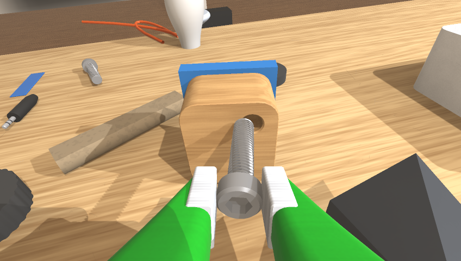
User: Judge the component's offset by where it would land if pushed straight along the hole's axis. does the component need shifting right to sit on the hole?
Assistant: yes
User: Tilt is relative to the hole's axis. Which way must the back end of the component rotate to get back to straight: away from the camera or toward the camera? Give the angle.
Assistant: Away from the camera, 7°
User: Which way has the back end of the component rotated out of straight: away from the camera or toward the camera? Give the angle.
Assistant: Toward the camera, 7°
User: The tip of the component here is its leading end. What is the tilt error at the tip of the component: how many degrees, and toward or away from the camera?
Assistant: 7° away from the camera
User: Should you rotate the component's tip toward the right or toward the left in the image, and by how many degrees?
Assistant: Toward the left, 4°
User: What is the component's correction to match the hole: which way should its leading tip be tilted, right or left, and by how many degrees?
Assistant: Left, 4 degrees
